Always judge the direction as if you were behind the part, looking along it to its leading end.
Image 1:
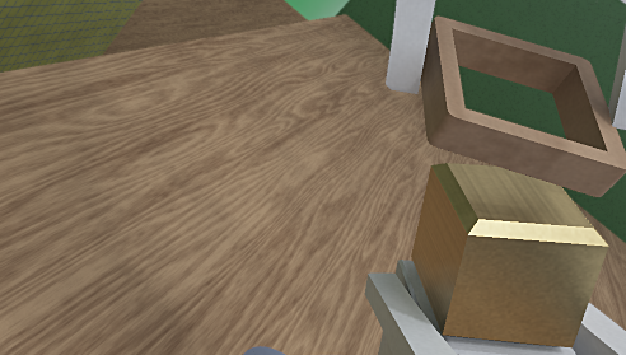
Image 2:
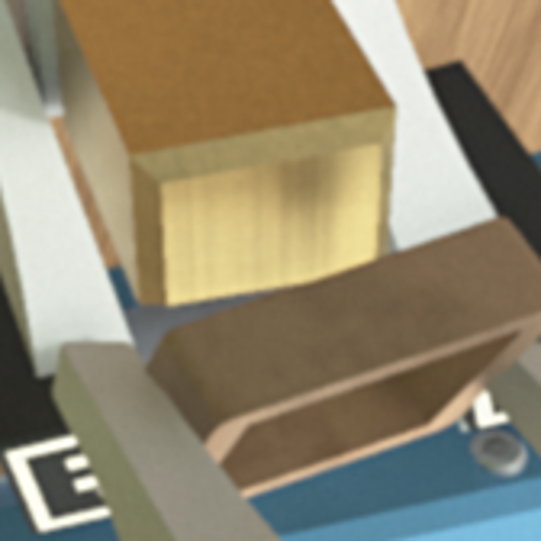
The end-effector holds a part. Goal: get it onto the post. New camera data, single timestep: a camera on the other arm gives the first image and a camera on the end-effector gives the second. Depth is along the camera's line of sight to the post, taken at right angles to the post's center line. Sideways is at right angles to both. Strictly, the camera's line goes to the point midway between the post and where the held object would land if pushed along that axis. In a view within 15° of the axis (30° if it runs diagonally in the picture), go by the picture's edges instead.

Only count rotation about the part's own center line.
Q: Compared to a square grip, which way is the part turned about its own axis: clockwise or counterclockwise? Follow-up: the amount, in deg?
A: counterclockwise, 9 degrees
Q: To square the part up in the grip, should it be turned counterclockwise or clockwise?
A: clockwise
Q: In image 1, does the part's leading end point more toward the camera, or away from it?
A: away
